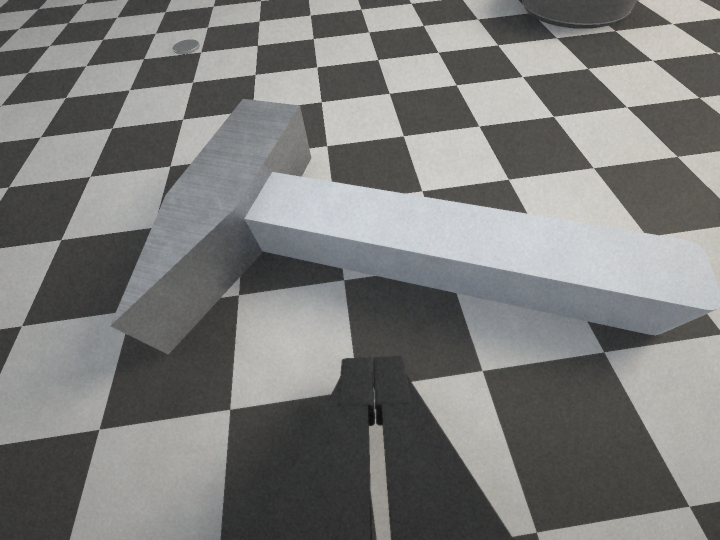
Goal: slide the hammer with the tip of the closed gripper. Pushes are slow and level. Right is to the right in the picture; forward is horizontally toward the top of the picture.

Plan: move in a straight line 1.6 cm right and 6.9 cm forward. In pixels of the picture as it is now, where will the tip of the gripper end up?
(403, 213)

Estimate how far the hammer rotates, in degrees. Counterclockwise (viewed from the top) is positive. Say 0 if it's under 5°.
22
